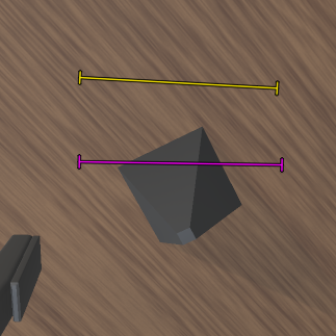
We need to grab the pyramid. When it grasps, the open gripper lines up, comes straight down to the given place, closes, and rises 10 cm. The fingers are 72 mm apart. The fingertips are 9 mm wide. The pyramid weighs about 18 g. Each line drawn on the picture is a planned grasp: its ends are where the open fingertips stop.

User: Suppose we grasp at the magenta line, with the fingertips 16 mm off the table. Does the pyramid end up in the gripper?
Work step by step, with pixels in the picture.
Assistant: Open fingertips: [79, 161] and [281, 164]
Way in: clear.
The fingers overlap it by 7 mm from their tips.
They meet a corner or a slope.
That's too steep for friction to hold.
Answer: No
